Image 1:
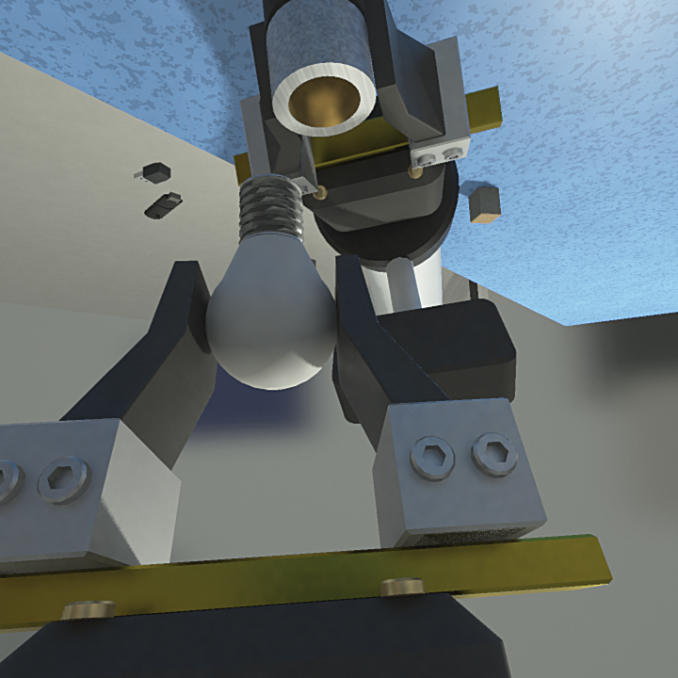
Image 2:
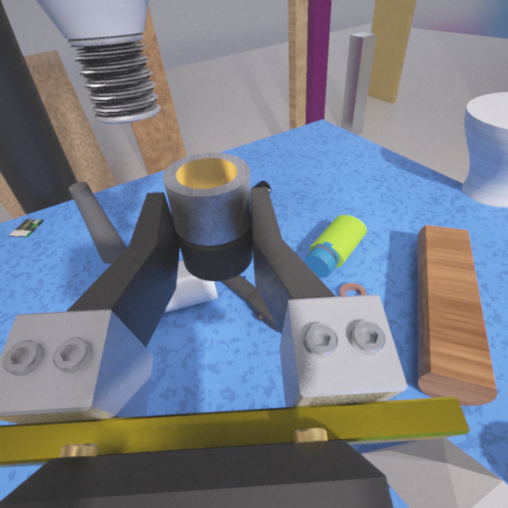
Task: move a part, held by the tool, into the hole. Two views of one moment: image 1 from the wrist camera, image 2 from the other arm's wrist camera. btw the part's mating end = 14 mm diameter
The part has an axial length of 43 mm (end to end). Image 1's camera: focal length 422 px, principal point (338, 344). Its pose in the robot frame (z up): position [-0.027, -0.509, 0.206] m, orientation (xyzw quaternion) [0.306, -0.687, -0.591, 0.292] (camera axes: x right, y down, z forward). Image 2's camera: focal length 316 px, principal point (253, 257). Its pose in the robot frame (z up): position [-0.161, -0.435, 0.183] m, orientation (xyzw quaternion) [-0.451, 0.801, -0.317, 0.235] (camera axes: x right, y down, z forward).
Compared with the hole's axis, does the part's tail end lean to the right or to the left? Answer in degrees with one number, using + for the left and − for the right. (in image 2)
1
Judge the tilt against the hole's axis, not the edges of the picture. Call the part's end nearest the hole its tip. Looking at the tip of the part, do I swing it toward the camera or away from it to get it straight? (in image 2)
Away
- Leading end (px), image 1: (271, 191)
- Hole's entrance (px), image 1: (324, 104)
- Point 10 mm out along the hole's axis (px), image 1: (329, 147)
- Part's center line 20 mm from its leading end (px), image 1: (272, 276)
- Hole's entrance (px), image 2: (206, 172)
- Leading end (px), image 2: (128, 114)
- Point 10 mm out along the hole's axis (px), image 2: (201, 133)
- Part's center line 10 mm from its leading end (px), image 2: (113, 60)
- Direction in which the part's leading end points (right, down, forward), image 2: [0.06, 0.78, 0.62]
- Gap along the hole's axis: 15.4 mm
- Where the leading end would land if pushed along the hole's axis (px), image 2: (147, 179)
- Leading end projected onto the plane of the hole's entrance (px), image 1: (264, 127)
